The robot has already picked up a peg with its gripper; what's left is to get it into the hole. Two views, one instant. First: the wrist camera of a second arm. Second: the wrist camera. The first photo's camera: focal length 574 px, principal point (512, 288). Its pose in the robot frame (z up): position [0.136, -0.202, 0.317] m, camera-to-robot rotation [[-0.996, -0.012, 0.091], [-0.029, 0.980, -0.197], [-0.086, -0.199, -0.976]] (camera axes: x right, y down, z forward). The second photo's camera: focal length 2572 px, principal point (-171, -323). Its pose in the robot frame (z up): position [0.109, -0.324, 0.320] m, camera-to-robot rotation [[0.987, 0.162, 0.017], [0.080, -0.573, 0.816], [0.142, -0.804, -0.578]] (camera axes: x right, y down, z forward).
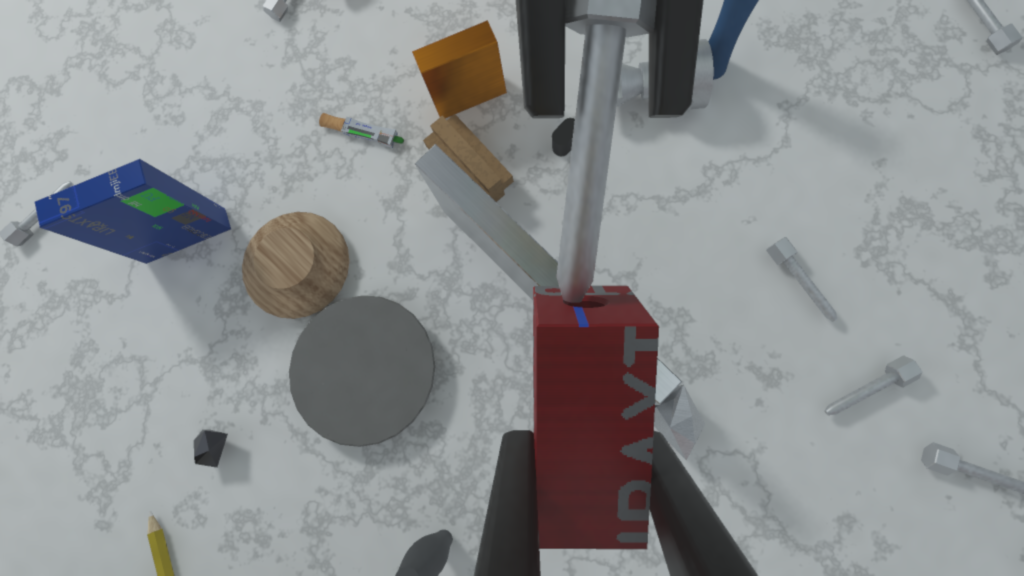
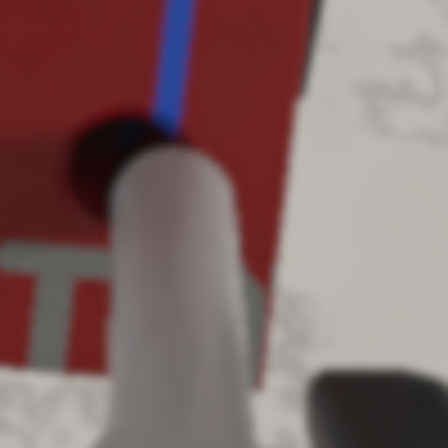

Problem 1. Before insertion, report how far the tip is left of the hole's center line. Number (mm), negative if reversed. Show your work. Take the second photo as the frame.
Tip at (172, 179), hole at (127, 175)
Gap along the axis ≈ 0.3 mm
Pushed straight in, it lands at (171, 177)
Its miss has a component of 42.0 px right
Scale that way ≈ 17.68 px/mm
Offset = 42.0 / 17.68 = 2.4 mm
So: -2.4

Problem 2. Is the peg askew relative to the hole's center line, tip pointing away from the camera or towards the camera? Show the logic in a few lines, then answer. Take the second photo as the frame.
If it were straight, the peg would be seen about 22° from end-on
It's seen about 21° from end-on
Its tail end leans 22 - 21 = 1° towards the camera, so its tip points away from the camera
So: away

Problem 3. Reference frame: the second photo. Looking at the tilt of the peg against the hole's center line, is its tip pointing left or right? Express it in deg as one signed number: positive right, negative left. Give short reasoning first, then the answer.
Tip at (172, 179)
30 mm back along its center line: (181, 418)
If it were straight, that would be at (252, 423)
The difference has a component of 66.8 px left
At about 22.22 px/mm, that's 66.8 / 22.22 = 3.0 mm
Its tail end leans asin(3.0 / 30) = 6° that way, so its tip points right
So: 6
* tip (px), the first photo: (572, 300)
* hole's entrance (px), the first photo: (586, 301)
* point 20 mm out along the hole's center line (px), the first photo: (588, 188)
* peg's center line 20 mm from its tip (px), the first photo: (586, 187)
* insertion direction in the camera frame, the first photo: [0.01, 0.97, 0.24]
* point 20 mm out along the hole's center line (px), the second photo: (169, 324)
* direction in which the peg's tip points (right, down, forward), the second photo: [0.12, -0.17, 0.98]
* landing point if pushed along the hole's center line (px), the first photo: (572, 301)

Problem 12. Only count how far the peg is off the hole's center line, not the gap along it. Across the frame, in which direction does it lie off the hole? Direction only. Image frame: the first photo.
left
